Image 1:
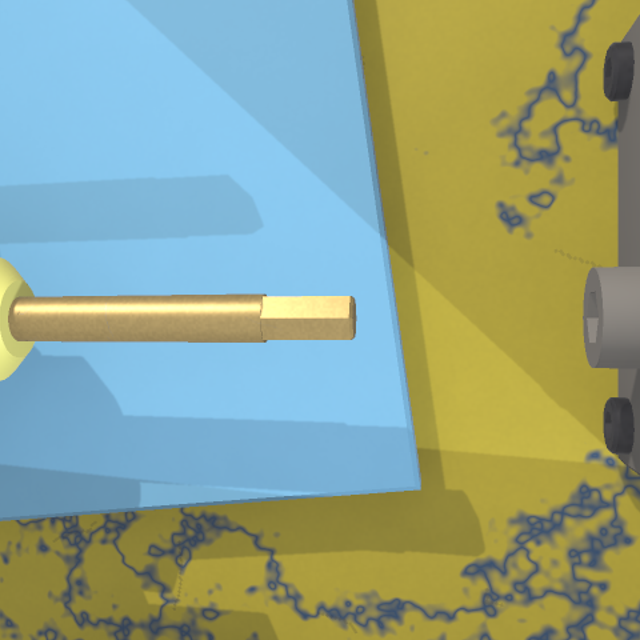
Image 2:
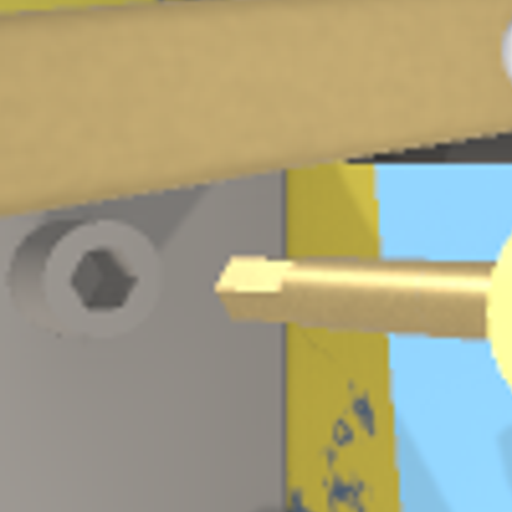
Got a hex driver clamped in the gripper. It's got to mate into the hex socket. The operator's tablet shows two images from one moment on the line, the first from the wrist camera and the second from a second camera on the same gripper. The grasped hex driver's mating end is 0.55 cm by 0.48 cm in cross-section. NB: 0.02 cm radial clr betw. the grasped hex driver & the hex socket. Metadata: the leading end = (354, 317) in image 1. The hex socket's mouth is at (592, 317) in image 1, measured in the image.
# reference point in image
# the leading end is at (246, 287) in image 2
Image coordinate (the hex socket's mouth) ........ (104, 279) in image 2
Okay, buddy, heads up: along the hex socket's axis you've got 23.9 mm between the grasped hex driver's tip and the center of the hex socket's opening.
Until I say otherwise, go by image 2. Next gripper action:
It's lined up and straight, so slide it straight in.
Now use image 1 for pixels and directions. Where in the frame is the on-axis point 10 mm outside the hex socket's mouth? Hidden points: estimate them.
(488, 317)
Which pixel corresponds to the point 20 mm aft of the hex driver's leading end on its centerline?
(181, 318)
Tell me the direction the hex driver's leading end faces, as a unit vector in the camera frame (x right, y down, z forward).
[0.96, 0.00, -0.27]
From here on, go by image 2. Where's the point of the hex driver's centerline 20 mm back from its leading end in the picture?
(385, 295)
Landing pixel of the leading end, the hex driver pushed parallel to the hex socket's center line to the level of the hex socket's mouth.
(104, 279)
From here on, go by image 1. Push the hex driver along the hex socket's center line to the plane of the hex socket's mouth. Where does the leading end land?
(592, 317)
